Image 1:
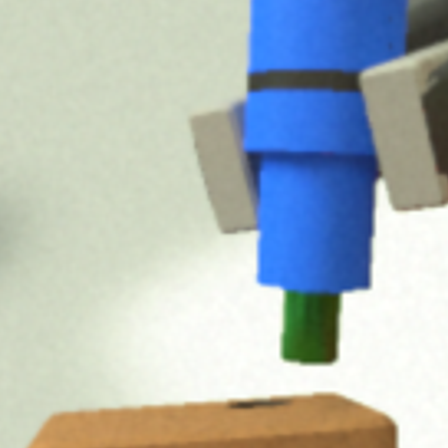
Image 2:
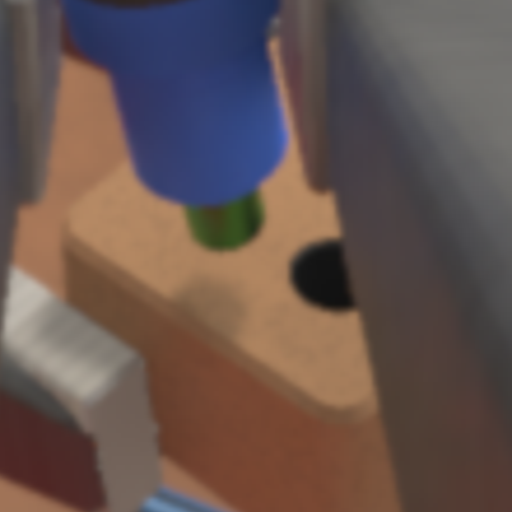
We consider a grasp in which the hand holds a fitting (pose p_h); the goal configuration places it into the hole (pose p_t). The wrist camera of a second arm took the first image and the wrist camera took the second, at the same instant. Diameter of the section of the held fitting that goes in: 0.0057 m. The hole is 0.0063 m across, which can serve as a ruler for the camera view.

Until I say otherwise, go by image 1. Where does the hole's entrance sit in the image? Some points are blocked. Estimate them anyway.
[258, 403]

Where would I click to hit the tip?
[309, 360]

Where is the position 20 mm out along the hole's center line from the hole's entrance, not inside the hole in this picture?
[245, 208]

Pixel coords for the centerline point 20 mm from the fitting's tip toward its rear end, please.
[320, 151]

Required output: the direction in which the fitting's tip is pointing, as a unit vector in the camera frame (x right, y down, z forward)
[-0.04, 0.99, 0.12]

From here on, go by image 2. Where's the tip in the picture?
[227, 222]

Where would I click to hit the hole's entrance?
[335, 274]

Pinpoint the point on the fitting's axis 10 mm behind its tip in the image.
[202, 114]

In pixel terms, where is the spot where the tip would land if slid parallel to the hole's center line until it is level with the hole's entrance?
[228, 268]

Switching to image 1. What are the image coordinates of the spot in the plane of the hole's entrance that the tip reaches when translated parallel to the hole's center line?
[312, 406]

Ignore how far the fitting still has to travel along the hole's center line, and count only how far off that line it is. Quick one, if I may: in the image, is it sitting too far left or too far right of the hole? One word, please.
right

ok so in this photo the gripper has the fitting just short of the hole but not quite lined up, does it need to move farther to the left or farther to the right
farther to the left

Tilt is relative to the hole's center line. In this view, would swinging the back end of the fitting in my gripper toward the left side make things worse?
No

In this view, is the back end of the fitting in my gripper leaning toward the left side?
No

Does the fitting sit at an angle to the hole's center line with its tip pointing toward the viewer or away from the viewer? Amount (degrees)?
5.8 degrees away

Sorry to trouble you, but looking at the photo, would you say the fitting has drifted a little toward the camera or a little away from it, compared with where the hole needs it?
toward
